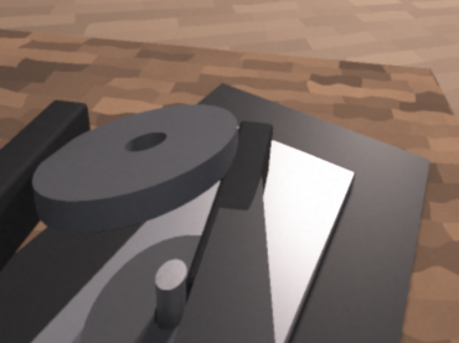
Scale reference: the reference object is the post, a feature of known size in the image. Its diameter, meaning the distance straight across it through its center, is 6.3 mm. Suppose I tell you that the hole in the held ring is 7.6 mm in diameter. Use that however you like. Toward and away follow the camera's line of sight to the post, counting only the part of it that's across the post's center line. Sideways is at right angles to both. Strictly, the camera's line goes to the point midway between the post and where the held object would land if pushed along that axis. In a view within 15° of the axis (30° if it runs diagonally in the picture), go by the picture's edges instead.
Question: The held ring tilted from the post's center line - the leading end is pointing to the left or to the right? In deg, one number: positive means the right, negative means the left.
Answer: +5
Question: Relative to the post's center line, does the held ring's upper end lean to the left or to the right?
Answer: left
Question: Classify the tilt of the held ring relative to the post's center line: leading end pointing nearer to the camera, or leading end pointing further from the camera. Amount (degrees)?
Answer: nearer, 19°
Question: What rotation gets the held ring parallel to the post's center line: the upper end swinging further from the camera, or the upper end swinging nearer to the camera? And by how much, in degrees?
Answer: nearer, 19°
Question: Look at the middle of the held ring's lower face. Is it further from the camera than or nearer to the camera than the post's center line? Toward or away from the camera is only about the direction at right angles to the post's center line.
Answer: further
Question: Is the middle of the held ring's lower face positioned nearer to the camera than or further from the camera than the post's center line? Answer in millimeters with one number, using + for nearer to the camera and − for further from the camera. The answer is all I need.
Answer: -5
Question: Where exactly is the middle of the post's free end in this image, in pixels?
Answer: (171, 274)
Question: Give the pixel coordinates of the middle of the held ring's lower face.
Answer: (149, 167)
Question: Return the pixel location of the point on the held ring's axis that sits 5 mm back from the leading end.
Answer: (146, 144)
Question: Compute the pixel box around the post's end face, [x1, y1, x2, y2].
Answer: [155, 259, 186, 290]
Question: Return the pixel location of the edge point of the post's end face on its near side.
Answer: (171, 288)
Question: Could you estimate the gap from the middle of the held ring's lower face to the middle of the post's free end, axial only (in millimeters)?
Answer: 27 mm
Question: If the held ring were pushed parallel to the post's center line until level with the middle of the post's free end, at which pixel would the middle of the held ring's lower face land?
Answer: (153, 258)
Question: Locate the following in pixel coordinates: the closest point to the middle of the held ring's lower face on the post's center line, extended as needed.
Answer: (169, 182)
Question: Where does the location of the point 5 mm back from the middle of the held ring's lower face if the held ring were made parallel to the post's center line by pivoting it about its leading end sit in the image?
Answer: (148, 148)
